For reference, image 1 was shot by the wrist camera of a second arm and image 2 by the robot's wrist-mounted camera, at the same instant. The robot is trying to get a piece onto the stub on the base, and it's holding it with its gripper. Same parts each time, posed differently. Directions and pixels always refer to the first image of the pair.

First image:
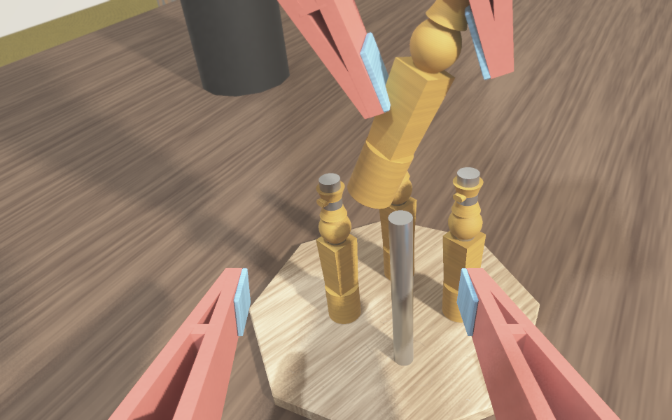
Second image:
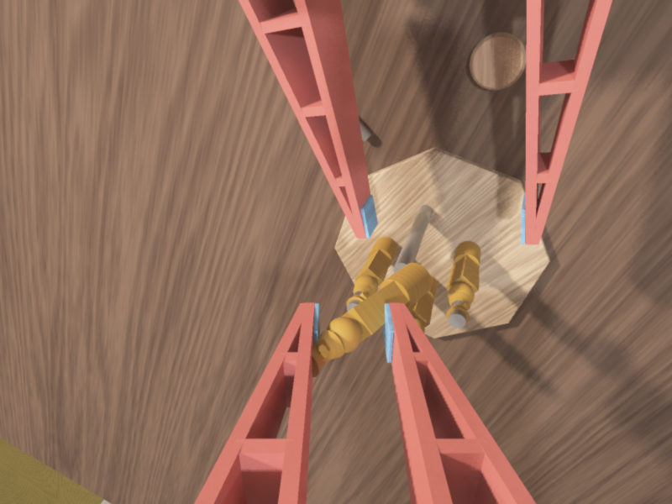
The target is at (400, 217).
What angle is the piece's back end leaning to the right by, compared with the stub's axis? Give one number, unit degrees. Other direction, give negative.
23
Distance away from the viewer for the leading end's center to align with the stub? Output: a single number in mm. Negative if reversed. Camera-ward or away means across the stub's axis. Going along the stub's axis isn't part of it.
3.8
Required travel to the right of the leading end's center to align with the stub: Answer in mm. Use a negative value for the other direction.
8.2
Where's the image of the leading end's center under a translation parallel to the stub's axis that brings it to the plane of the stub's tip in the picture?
(371, 227)
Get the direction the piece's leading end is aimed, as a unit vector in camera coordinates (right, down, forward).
[-0.30, 0.75, 0.59]

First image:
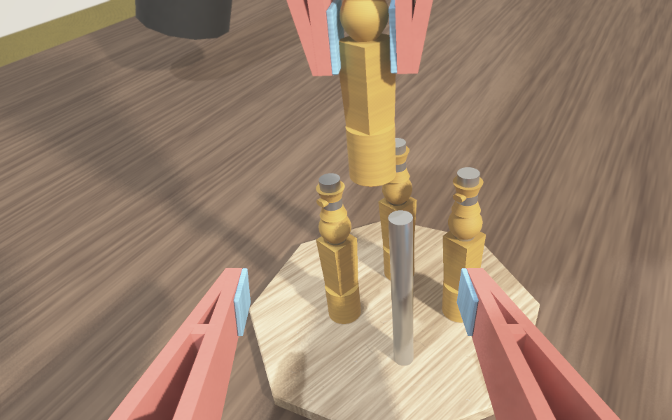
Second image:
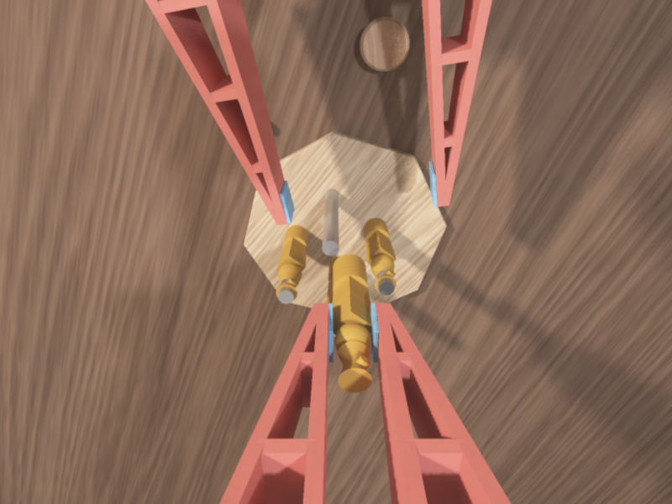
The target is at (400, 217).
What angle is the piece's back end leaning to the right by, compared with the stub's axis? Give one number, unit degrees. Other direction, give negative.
0
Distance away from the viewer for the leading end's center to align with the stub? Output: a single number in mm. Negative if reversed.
-2.4
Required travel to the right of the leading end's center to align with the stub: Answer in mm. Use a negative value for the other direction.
7.3
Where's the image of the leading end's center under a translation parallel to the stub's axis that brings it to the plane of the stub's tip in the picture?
(375, 213)
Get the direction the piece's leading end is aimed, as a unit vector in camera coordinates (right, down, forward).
[0.08, 0.83, 0.55]

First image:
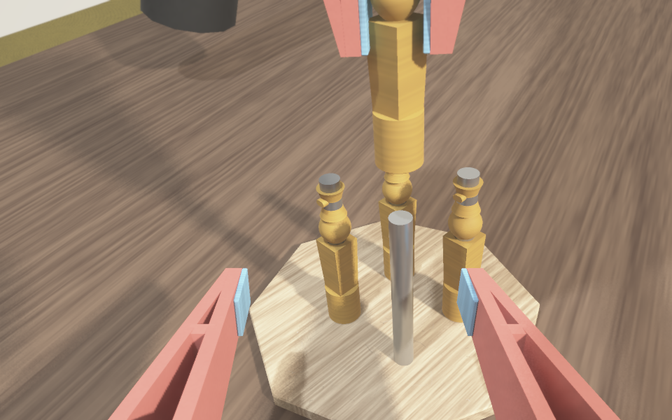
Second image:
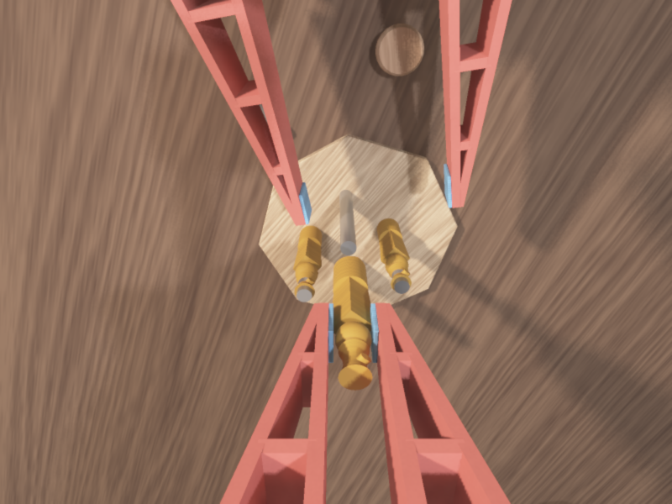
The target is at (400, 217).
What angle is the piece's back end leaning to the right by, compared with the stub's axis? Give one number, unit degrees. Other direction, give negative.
0
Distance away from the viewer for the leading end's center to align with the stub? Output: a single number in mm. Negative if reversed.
0.0
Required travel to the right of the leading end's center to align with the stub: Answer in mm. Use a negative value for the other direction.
0.0
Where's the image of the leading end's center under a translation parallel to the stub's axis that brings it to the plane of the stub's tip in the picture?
(400, 217)
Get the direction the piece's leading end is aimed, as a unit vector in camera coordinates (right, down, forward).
[0.09, 0.81, 0.58]

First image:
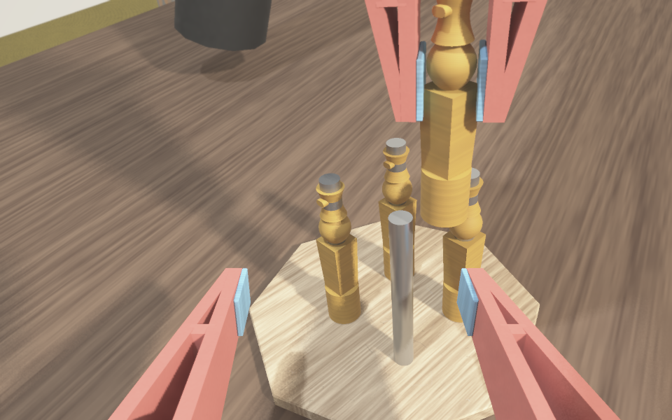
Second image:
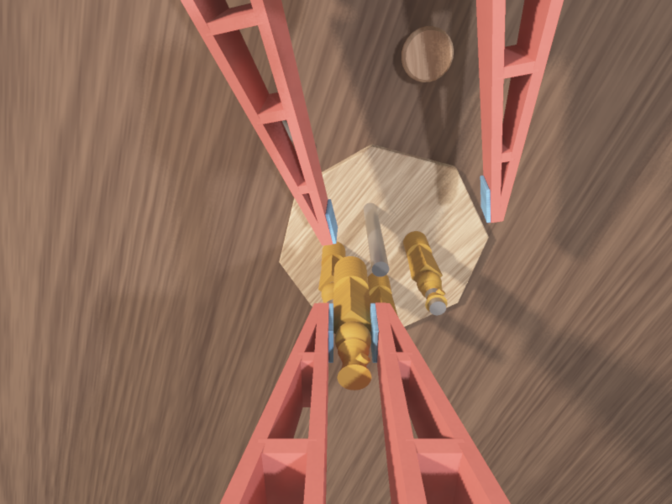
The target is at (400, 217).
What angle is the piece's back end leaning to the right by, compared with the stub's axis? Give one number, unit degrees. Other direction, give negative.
1
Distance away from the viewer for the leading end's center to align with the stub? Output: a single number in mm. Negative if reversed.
2.1
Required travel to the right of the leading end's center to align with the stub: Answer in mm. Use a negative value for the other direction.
-12.0
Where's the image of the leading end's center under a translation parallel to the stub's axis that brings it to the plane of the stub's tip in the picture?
(443, 222)
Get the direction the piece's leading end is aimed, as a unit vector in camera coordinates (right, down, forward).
[0.08, 0.81, 0.59]

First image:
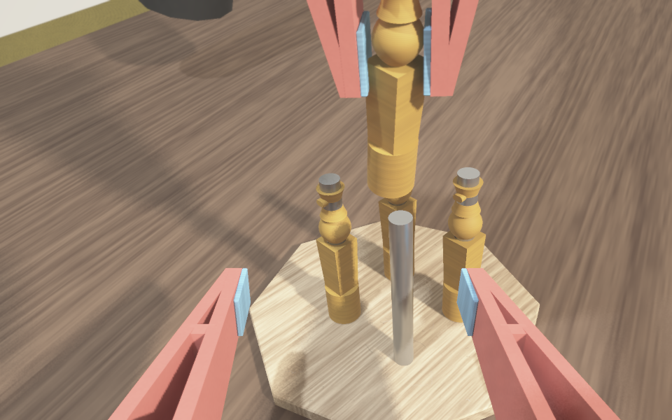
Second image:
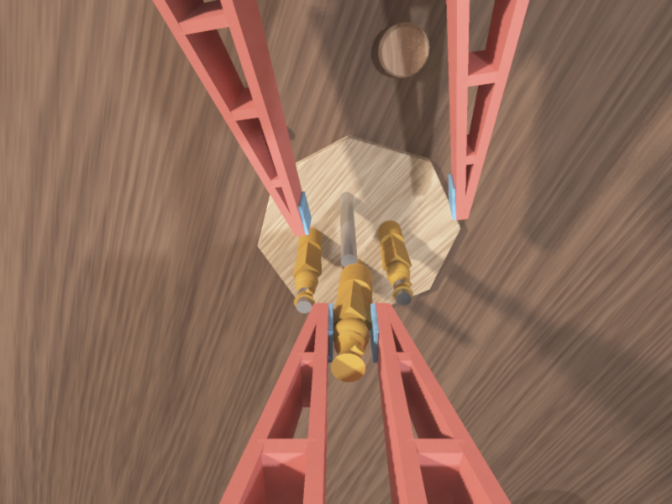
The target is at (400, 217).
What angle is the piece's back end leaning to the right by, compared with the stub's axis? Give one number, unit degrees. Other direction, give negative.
4
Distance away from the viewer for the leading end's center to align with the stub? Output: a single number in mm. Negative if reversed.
-0.2
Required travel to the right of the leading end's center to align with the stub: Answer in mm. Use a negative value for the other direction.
2.5
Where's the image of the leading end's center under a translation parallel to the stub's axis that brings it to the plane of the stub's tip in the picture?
(391, 217)
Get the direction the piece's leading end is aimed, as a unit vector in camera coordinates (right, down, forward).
[0.04, 0.69, 0.73]
